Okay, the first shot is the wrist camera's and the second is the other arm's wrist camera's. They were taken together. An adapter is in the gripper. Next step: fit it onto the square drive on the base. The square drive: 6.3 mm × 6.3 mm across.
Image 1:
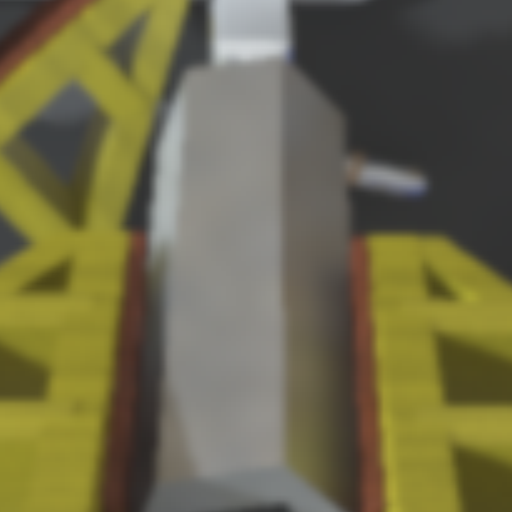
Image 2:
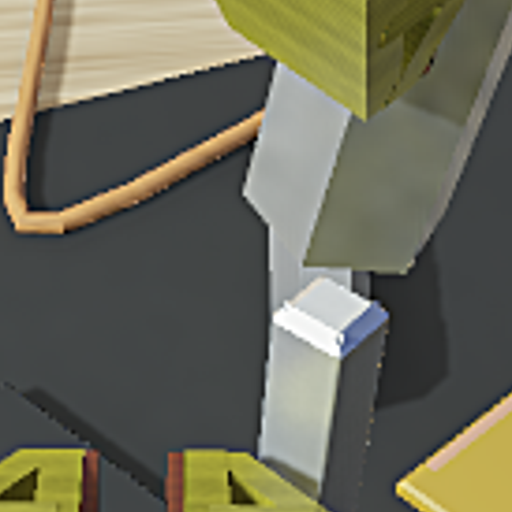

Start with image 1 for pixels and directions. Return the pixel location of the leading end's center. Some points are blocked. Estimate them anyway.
(250,128)
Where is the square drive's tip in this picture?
(251,83)
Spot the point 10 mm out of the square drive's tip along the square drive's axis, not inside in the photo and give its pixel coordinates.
(251,132)
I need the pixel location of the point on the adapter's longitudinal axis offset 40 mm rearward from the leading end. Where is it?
(244,497)
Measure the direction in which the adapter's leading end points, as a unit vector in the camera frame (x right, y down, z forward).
[-0.04, -0.56, 0.83]
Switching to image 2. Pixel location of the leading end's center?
(344,205)
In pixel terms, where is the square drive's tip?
(332,305)
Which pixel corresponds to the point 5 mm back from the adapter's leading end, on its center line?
(361,153)
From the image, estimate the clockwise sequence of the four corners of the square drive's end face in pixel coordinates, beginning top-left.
(282,307), (325,270), (382,303), (340,341)
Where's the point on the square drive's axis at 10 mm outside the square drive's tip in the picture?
(347,198)
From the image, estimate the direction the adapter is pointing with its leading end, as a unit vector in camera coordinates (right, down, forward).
[-0.18, 0.59, 0.79]
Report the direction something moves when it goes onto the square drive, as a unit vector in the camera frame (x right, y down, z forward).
[-0.06, 0.68, 0.73]
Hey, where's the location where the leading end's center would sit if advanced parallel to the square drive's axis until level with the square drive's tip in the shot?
(330,305)
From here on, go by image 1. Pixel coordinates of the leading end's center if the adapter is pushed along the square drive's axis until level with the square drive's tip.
(250,81)
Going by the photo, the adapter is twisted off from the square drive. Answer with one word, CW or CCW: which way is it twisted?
CCW
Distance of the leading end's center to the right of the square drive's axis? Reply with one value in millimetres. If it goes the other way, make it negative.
-0.1
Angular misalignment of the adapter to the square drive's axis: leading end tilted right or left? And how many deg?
Right, 1°
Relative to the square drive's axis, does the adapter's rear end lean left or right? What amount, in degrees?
Left, 1°
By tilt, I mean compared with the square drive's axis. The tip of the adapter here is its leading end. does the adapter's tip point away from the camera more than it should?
no
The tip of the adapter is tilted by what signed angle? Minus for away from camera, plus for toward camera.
+9°
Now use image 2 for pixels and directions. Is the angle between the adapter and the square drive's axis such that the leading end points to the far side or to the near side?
Far side
